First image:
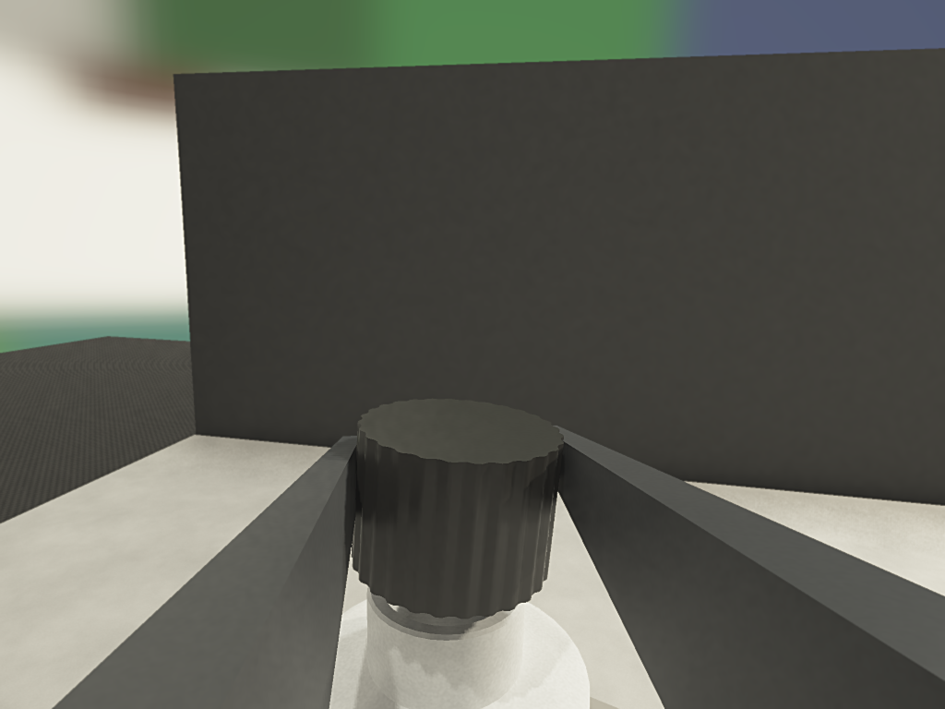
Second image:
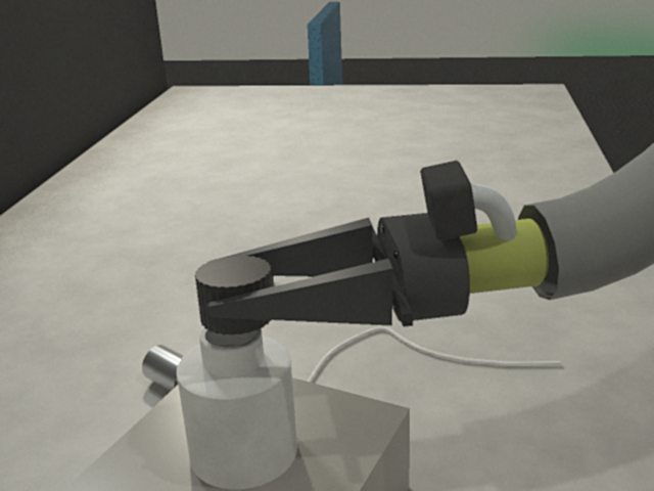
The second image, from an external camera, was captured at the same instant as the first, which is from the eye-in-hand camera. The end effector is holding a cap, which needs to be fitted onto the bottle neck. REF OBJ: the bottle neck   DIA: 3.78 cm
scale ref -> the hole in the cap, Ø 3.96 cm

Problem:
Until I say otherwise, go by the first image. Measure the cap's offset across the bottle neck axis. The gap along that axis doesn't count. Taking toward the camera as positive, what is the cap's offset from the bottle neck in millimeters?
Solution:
5.2 mm
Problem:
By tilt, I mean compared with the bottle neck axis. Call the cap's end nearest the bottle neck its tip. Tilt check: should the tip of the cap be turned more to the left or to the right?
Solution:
right
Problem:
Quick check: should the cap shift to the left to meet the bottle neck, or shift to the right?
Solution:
It should shift to the left.
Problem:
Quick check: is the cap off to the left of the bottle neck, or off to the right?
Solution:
It's off to the right.
